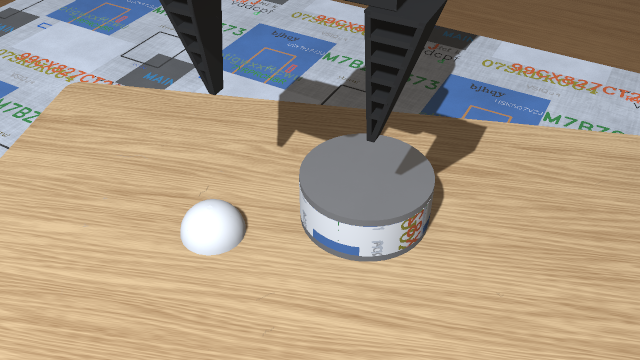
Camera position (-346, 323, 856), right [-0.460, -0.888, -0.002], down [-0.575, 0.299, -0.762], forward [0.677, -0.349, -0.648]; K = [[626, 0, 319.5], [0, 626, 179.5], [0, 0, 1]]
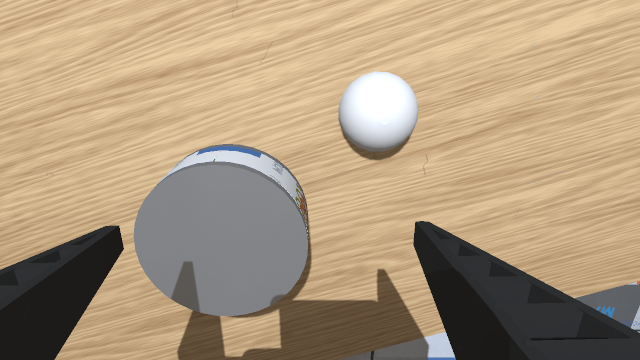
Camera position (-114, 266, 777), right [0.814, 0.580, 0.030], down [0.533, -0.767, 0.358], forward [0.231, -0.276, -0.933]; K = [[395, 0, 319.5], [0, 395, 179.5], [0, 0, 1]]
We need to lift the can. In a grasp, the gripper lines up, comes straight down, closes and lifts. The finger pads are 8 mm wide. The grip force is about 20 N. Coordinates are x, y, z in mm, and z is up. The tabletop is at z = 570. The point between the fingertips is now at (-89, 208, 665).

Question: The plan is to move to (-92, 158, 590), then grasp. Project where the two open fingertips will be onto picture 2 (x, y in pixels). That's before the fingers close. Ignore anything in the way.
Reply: (136, 232) and (313, 230)

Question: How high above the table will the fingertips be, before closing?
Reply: 20 mm

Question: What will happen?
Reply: It's held firmly, and lifts cleanly.
